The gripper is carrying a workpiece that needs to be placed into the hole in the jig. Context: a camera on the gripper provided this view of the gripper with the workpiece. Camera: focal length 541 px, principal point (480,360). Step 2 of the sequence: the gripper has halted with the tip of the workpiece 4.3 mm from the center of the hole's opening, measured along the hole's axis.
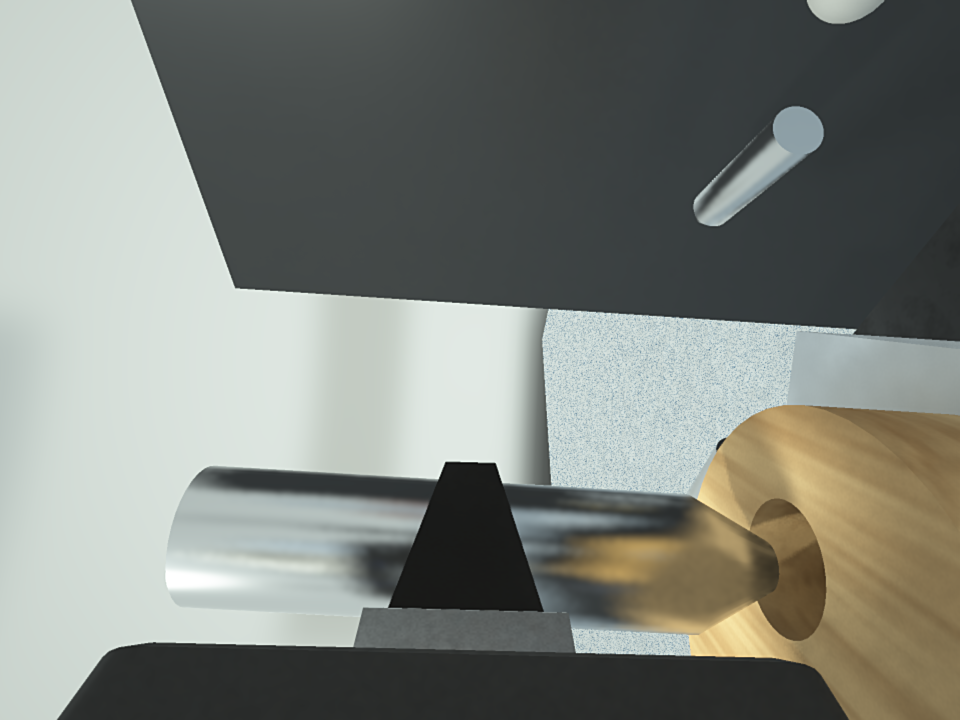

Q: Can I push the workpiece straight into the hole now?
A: Yes. It's lined up and straight, so guide it straight in.
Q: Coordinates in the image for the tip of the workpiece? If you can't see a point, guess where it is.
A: (764,565)
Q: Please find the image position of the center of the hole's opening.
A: (782,566)
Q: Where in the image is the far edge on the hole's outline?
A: (748,564)
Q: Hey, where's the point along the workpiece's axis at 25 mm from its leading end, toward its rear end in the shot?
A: (662,560)
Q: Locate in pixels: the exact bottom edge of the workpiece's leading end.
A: (767,592)
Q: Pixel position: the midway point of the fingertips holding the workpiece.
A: (468,528)
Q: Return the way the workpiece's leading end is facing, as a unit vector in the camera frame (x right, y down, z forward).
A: [1.00, 0.06, 0.02]
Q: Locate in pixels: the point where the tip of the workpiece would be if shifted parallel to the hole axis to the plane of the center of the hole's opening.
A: (782,566)
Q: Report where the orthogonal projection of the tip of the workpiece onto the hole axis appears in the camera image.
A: (764,565)
